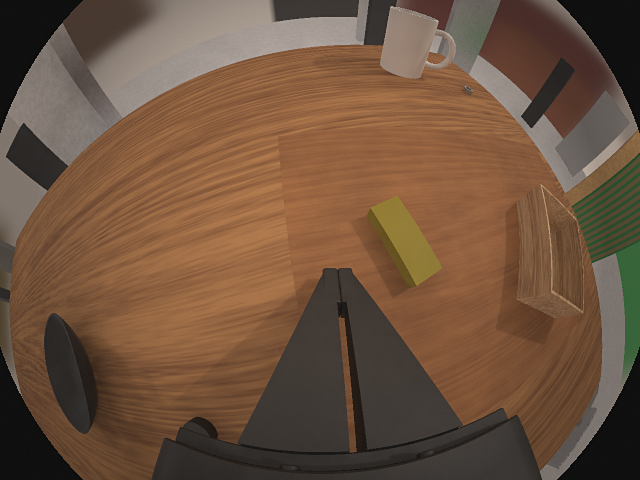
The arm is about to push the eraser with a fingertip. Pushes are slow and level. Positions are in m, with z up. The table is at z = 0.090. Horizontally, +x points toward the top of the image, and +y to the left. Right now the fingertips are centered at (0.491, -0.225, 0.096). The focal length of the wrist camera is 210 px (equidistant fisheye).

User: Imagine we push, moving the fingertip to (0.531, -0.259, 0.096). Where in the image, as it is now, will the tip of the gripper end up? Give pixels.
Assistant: (383, 217)

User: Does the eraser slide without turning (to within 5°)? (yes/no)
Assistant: no
